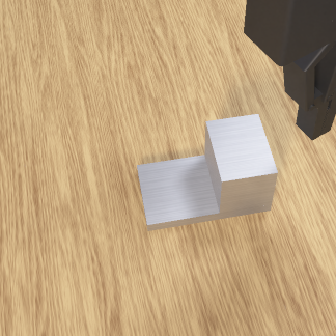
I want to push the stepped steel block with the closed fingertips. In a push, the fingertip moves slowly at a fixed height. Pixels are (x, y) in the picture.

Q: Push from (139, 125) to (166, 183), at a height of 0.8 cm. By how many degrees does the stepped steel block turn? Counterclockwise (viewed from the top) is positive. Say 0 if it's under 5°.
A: 25
